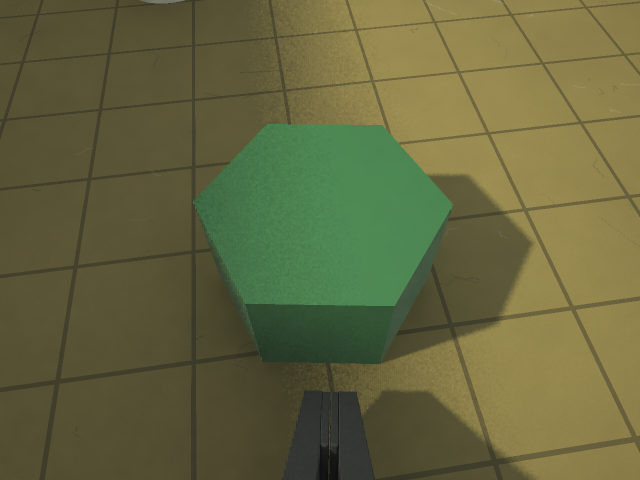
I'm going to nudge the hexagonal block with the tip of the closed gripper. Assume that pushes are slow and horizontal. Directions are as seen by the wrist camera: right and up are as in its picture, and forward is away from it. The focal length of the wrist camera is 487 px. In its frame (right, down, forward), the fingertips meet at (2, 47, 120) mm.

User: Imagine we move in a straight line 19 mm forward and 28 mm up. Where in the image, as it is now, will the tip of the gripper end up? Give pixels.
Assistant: (328, 306)

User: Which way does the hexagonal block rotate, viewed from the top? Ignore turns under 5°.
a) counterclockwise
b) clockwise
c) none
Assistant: c
